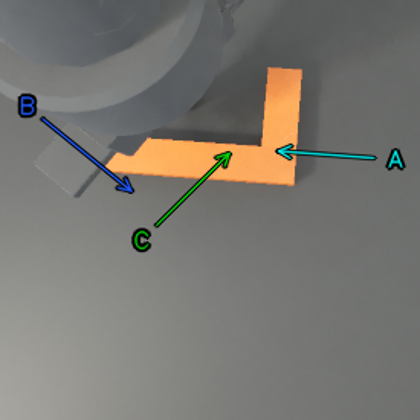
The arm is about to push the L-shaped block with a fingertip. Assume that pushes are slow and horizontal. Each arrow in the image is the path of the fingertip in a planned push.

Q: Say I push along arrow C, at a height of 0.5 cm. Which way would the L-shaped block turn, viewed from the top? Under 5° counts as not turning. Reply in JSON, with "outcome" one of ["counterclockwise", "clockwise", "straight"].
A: {"outcome": "straight"}
